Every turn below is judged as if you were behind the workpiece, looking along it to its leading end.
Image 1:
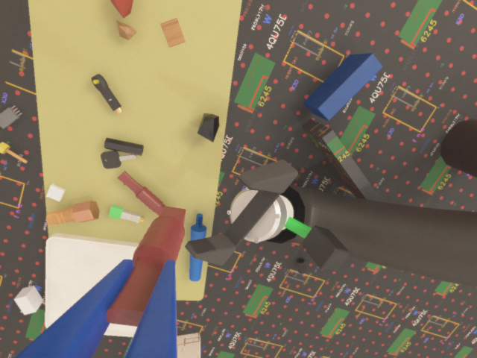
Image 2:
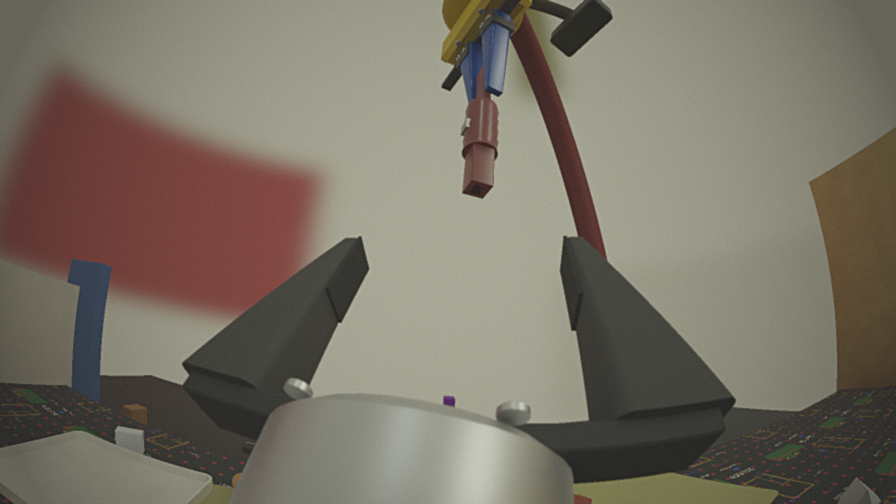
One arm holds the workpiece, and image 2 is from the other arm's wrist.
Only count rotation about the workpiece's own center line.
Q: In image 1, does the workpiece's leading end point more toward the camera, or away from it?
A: Away

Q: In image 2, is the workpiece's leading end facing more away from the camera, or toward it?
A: Toward

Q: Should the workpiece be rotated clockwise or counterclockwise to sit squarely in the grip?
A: Counterclockwise
